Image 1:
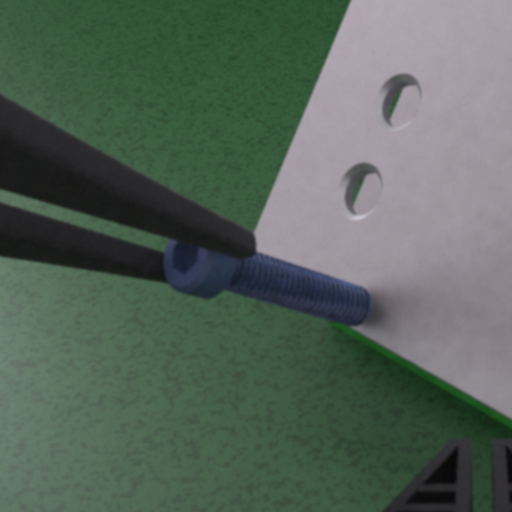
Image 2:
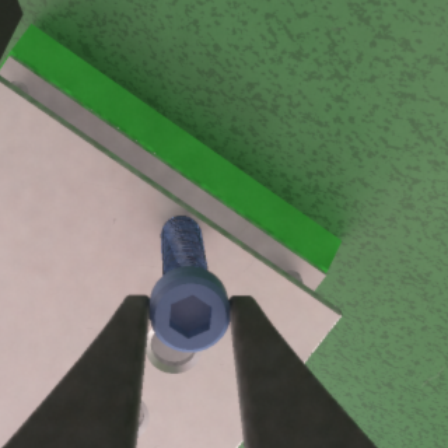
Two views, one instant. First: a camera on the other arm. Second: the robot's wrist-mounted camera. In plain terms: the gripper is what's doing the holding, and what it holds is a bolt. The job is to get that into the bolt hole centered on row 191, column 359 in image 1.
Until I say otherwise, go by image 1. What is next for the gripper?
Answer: Swing the bolt's tail end 3° toward the viewer, pivoting on its tip. Shift the bolt 21 mm toward the top of the picture and 11 mm away from the viewer. Then slide it straight in.
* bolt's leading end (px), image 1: (357, 306)
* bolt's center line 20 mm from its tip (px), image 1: (280, 283)
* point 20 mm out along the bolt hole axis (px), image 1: (288, 160)
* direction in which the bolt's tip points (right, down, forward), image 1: [0.60, 0.18, 0.78]
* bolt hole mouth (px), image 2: (173, 346)
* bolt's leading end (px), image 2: (181, 234)
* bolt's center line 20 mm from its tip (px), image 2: (185, 270)
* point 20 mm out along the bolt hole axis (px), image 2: (172, 390)
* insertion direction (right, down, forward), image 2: [0.01, -0.23, 0.97]
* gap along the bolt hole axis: 1 mm
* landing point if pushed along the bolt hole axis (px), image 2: (181, 232)
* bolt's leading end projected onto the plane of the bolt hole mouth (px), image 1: (361, 308)
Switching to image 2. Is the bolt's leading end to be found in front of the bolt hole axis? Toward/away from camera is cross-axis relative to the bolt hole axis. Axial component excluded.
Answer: yes
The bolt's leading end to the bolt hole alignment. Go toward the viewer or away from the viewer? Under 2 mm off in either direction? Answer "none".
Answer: away
